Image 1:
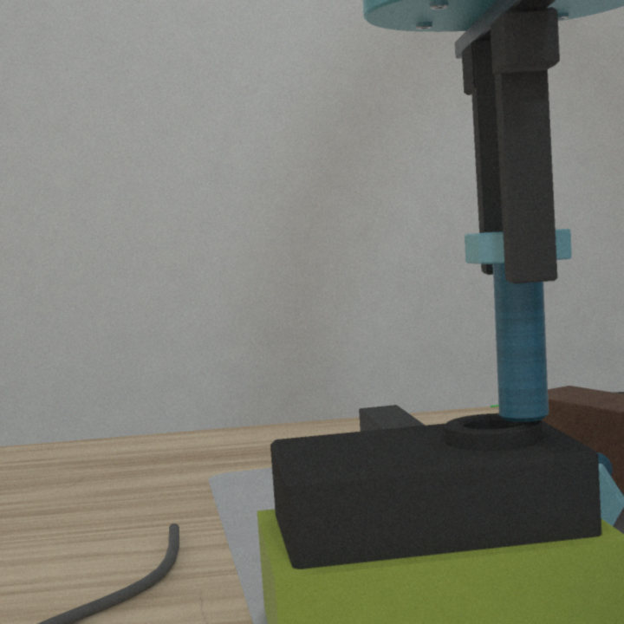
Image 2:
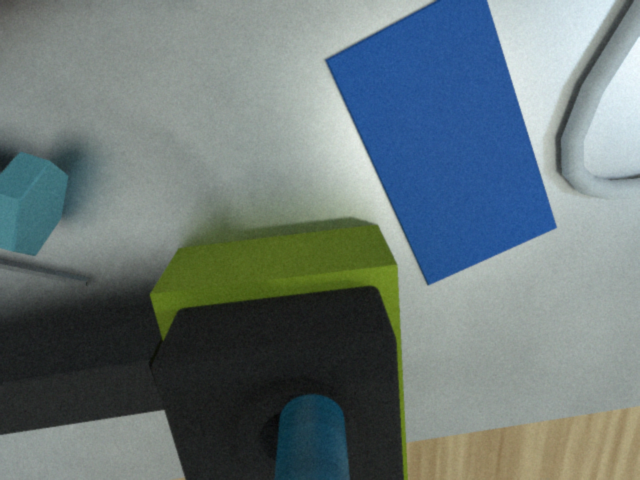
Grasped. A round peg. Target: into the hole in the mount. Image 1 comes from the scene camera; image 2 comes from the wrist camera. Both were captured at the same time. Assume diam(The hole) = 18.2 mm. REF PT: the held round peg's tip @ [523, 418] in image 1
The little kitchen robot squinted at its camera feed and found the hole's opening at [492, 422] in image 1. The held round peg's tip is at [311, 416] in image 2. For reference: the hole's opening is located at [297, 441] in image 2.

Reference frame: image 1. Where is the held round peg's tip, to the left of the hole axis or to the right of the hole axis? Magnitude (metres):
0.0092 m right
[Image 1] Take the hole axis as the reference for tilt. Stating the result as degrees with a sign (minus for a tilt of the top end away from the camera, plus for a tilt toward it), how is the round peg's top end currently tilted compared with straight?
-1.8°
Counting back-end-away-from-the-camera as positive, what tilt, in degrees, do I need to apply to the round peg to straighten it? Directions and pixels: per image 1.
-1.8 degrees
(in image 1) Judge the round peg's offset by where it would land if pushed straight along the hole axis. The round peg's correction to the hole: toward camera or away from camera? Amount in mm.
Away from camera, 1.9 mm.
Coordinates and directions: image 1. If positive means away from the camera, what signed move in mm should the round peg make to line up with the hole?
+1.9 mm
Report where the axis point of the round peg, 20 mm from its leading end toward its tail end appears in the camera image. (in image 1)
[521, 351]
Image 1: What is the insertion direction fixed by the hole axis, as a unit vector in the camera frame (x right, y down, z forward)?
[0.07, 0.99, 0.10]
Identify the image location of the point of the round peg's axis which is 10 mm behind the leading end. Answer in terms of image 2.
[312, 450]
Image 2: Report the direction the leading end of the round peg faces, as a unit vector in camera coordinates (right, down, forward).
[-0.02, -0.36, 0.93]
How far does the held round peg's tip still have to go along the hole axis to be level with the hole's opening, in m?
0.0013 m
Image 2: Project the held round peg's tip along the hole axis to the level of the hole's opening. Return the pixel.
[311, 412]
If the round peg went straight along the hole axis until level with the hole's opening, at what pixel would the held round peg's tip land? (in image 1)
[524, 422]
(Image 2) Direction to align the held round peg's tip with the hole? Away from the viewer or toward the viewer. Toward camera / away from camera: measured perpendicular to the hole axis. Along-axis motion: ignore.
Away
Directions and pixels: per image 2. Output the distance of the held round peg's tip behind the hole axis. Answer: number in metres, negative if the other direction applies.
-0.0087
